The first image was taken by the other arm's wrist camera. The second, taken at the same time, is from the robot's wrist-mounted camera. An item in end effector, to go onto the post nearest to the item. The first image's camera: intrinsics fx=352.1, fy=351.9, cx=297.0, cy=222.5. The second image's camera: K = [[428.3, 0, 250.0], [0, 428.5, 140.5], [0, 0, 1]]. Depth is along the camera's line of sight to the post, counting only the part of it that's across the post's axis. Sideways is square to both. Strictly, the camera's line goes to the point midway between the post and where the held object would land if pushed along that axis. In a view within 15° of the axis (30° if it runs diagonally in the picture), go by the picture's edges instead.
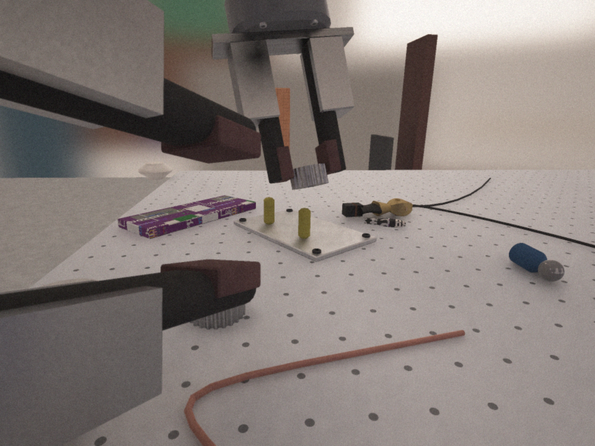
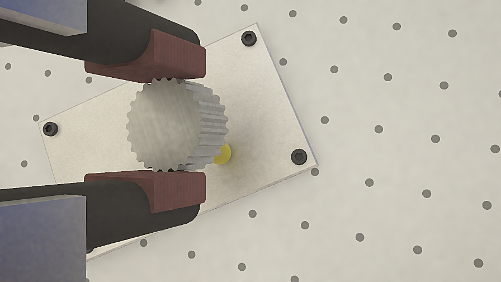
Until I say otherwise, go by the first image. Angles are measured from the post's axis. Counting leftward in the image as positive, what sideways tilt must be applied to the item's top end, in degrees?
-12°
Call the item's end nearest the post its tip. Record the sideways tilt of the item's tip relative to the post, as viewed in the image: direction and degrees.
Right, 12°
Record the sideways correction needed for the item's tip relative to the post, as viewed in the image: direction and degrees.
Left, 12°
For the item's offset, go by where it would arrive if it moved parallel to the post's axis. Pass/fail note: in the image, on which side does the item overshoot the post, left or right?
Right
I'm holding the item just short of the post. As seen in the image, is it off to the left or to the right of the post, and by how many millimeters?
To the right, 4 mm
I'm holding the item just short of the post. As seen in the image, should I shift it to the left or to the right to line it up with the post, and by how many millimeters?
To the left, 4 mm
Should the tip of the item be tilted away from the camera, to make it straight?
Yes
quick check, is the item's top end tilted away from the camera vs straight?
yes
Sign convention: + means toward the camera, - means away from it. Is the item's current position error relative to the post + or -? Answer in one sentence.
The error is -.
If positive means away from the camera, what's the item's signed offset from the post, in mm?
+1 mm
